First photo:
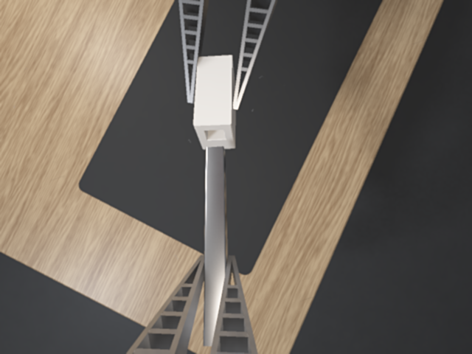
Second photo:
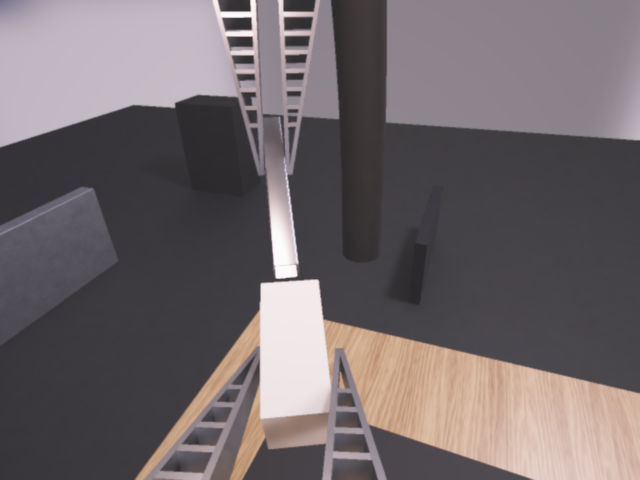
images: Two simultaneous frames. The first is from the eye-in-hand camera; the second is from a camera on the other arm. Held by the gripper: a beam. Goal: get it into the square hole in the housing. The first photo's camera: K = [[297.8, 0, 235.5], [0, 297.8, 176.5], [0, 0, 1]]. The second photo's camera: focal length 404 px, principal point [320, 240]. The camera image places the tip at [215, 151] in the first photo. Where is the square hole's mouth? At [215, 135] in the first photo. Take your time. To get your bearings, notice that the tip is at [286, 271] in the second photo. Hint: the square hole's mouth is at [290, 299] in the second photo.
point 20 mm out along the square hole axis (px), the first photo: [214, 166]
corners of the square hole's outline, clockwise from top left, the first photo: [204, 130], [223, 130], [225, 139], [207, 140]
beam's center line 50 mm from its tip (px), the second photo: [277, 183]
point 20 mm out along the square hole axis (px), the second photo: [288, 259]
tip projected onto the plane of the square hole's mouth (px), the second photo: [287, 295]
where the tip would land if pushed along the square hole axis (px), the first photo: [216, 133]
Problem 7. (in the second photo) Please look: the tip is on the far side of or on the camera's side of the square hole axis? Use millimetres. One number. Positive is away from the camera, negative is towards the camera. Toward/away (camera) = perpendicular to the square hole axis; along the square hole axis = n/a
-2.4
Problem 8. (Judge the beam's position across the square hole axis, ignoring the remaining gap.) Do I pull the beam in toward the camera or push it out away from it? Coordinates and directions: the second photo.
Push it out away from the camera, 2.4 mm.
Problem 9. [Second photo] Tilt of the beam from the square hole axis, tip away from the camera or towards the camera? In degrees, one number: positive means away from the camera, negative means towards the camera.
+5
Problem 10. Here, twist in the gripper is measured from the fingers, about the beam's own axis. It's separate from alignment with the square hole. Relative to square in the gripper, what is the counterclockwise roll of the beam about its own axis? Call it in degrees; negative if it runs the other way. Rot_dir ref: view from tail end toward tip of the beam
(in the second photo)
0
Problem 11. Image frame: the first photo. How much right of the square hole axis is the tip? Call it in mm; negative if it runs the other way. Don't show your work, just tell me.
+0.6
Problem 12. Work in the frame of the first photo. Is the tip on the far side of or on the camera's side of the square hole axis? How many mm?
camera's side, 2.6 mm
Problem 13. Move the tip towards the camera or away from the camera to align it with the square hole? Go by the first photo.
away
